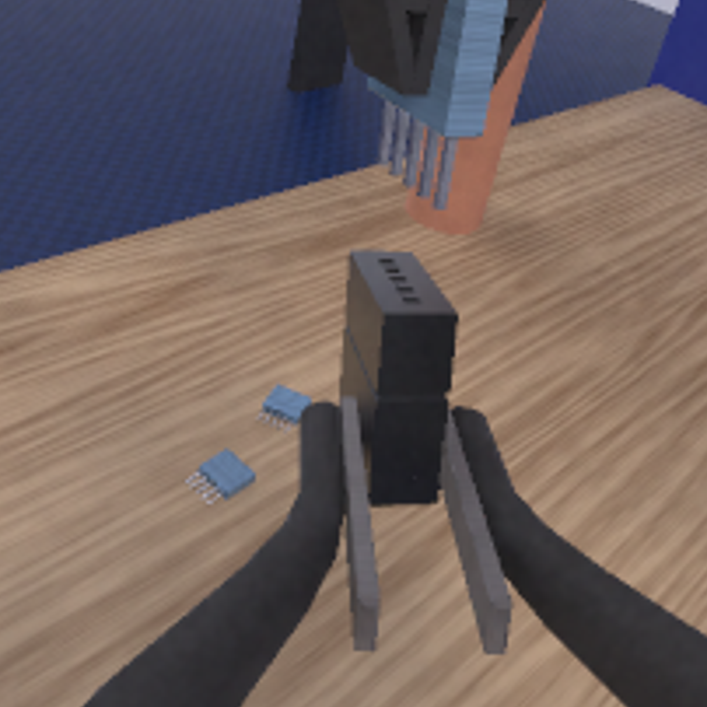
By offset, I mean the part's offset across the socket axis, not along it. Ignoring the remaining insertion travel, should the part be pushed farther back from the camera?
Yes.
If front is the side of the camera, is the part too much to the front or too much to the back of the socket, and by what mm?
Too much to the front, 3.6 mm.
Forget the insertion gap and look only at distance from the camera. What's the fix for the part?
Move it away from the camera.
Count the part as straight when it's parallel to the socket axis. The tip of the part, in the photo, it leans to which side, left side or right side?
left
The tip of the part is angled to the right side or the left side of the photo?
It is angled to the left side.
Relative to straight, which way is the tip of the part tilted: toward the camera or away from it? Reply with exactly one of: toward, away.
away
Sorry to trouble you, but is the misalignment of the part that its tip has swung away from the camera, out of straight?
Yes
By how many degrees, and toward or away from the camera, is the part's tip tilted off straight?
6 degrees, away from the camera.
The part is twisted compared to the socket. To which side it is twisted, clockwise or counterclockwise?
Counterclockwise
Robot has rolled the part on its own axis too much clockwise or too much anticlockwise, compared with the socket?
anticlockwise
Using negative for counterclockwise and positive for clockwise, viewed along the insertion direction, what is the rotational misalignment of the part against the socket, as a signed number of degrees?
-15°
